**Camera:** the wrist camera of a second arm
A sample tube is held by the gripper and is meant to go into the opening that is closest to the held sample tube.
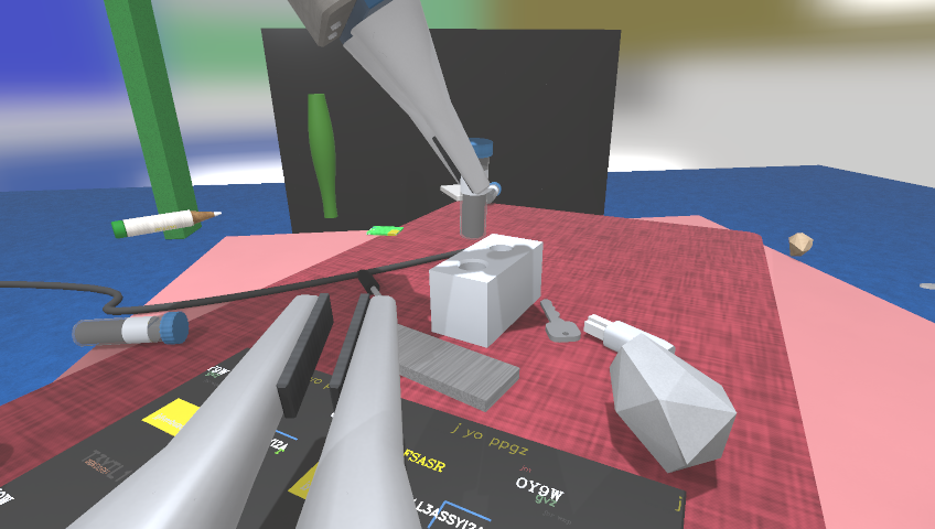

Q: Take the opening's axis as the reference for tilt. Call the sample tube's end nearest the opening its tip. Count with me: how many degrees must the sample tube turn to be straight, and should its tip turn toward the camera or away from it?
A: 5 degrees, toward the camera.
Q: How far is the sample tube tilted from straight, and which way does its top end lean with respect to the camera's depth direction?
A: 5 degrees, top end toward the camera
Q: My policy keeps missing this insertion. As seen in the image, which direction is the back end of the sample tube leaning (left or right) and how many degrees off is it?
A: Right, 2 degrees
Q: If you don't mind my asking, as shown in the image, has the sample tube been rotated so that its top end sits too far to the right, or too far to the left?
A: Its top end sits 2° too far to the right.
